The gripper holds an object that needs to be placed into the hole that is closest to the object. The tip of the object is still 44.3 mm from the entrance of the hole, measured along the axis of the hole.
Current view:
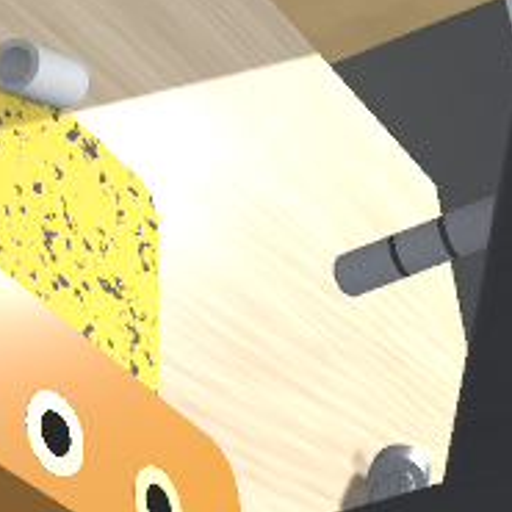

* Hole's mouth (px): (55, 433)
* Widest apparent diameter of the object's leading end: 31 px
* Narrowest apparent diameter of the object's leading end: 11 px
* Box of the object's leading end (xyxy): [332, 263, 348, 293]
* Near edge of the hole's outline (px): (42, 439)
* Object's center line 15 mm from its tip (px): (437, 241)
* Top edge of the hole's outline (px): (47, 410)
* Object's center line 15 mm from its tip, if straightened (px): (437, 241)
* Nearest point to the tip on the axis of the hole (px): (341, 325)
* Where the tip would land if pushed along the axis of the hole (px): (62, 384)
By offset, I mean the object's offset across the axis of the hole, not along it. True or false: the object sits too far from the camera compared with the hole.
True
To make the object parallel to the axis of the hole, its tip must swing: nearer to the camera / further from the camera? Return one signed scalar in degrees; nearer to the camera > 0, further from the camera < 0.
0
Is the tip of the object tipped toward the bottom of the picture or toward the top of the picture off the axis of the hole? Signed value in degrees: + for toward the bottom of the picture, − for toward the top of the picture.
0
